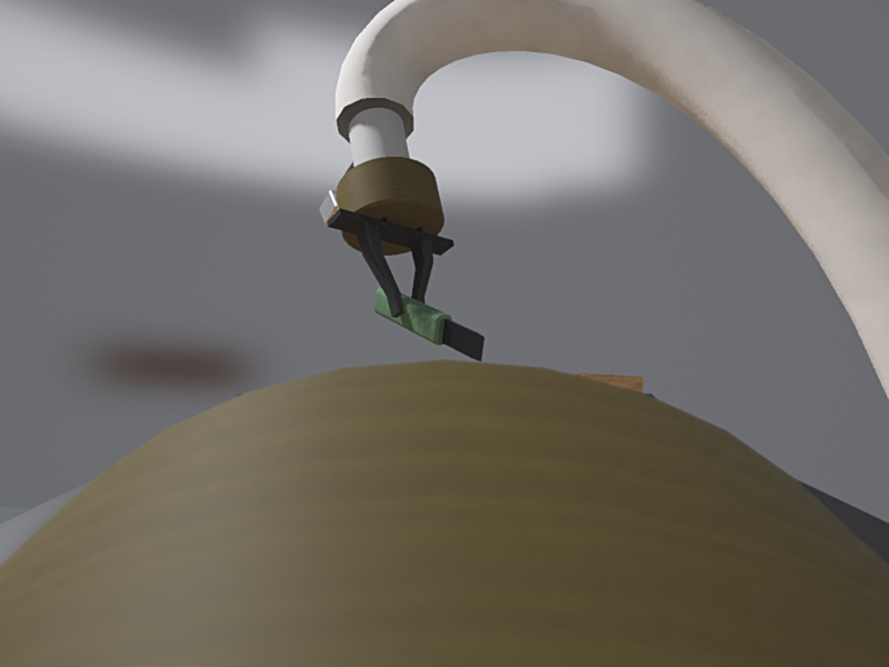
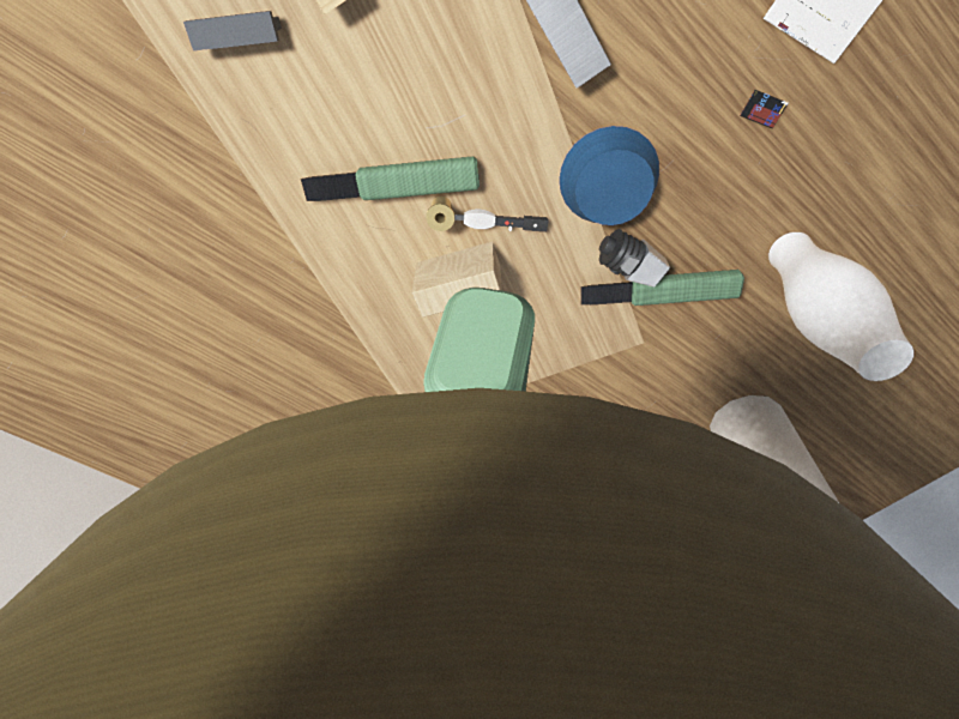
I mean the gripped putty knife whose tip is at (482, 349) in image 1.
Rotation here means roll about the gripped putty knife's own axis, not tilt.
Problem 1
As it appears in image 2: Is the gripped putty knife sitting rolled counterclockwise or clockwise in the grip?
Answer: Clockwise
